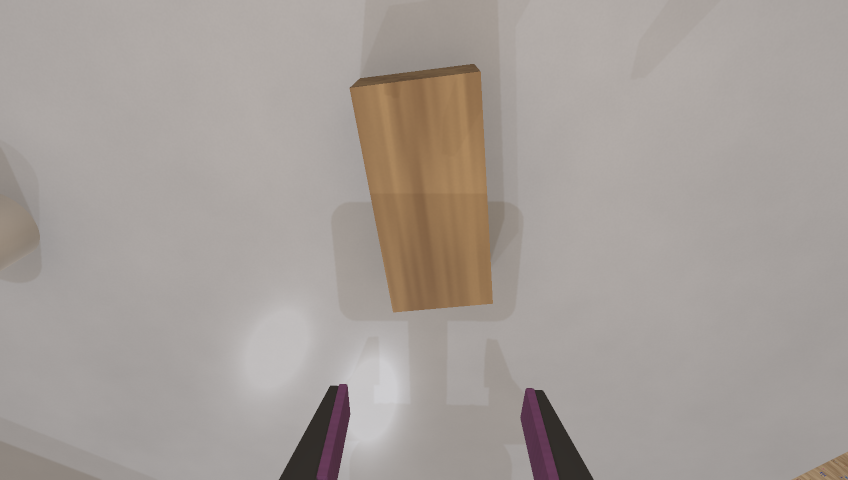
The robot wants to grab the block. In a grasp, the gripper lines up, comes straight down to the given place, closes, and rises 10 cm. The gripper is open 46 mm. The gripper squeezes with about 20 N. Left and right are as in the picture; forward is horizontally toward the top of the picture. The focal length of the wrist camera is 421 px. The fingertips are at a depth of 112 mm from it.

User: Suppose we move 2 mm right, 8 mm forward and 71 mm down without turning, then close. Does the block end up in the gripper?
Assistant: Yes

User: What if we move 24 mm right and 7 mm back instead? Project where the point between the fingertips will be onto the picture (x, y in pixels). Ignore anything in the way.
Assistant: [523, 418]

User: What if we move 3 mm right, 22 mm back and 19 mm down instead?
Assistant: [442, 400]

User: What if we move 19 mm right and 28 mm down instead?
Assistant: [493, 330]
